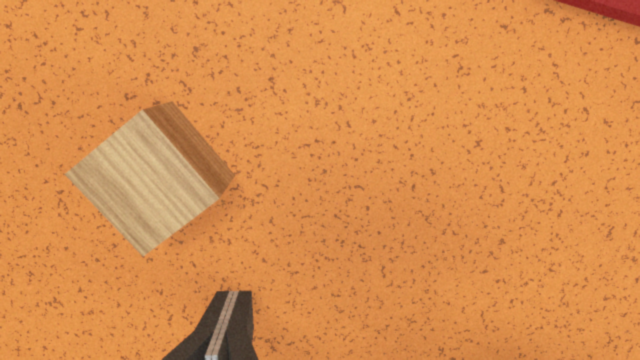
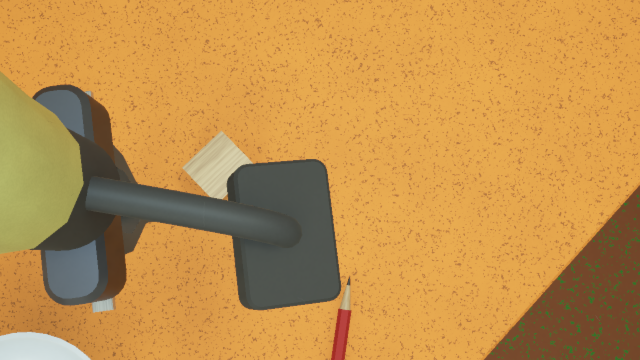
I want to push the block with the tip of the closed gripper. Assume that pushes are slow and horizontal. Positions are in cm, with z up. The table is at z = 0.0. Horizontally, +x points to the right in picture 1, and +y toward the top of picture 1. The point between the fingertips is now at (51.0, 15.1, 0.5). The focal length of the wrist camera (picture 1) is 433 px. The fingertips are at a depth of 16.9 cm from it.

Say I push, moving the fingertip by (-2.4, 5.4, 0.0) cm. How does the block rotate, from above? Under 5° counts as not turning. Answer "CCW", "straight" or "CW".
CW
